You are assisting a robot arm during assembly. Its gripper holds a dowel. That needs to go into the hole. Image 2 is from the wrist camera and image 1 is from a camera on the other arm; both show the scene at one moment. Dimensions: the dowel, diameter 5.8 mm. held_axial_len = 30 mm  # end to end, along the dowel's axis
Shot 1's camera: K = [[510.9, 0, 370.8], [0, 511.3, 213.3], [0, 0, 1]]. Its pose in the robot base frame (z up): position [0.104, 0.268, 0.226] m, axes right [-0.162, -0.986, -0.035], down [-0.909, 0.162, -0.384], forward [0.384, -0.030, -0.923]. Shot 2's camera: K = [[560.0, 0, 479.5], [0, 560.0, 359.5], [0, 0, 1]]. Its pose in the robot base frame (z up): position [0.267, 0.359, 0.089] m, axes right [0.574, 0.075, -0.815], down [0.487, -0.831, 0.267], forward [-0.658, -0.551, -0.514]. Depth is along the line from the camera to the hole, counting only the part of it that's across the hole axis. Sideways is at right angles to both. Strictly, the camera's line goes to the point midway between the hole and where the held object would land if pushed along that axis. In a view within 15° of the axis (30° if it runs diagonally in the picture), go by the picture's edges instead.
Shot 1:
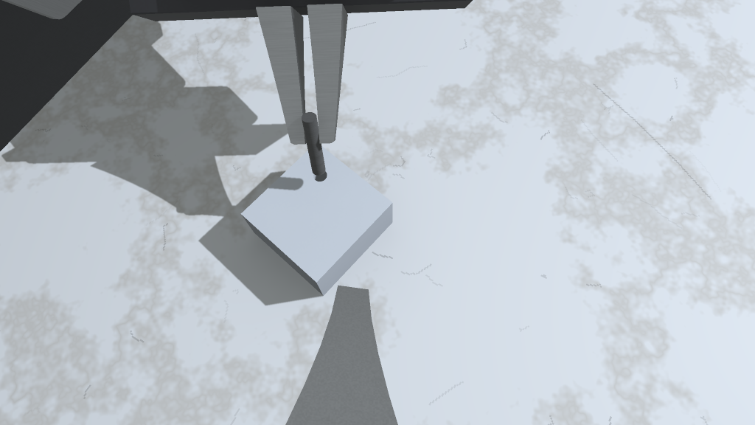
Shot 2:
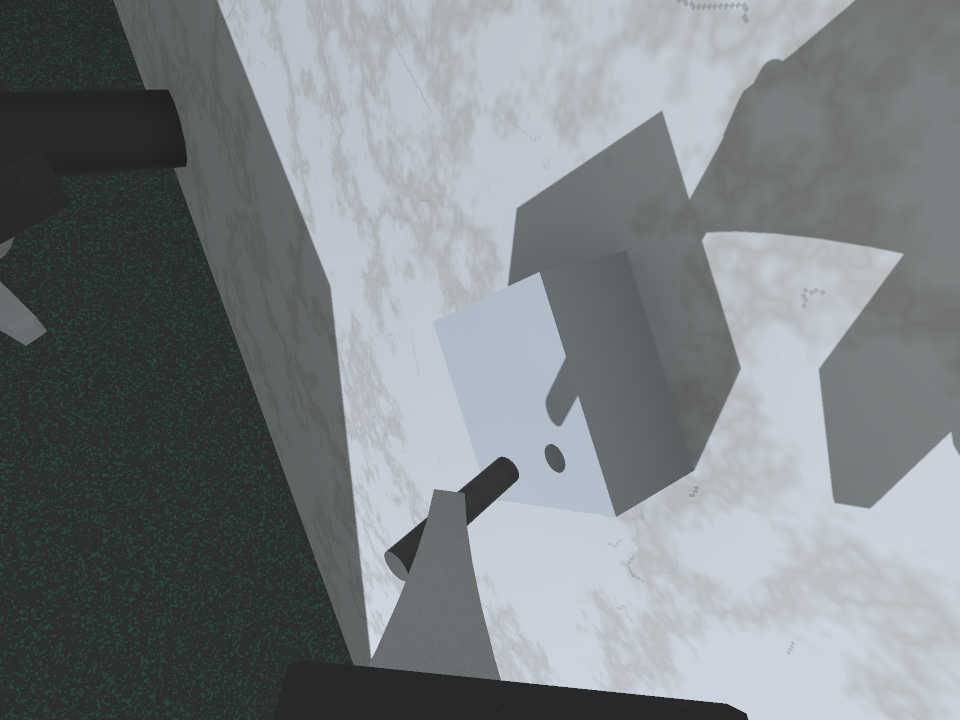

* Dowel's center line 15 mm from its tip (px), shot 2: x=456, y=513
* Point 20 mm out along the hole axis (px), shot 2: x=474, y=496

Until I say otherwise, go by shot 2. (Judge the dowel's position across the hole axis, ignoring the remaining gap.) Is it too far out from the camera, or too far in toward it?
Too far out from the camera, 2.0 mm.
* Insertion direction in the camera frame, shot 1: [0.03, 0.38, 0.92]
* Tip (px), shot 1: x=318, y=170
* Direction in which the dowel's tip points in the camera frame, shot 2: [0.65, -0.41, 0.65]

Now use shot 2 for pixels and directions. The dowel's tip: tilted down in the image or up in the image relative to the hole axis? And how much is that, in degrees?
13 deg up

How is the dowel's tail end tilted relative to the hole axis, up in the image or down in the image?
Down
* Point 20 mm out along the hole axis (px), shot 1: x=313, y=153
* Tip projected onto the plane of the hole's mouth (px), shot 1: x=321, y=180
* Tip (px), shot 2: x=507, y=469
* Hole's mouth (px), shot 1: x=320, y=175
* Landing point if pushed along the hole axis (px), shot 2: x=545, y=451

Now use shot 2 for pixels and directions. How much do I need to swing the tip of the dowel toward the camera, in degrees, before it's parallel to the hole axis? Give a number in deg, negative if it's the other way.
7

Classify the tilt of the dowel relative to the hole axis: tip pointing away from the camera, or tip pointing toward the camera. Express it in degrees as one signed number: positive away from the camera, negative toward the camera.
7
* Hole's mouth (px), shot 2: x=554, y=458
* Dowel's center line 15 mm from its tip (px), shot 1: x=314, y=145
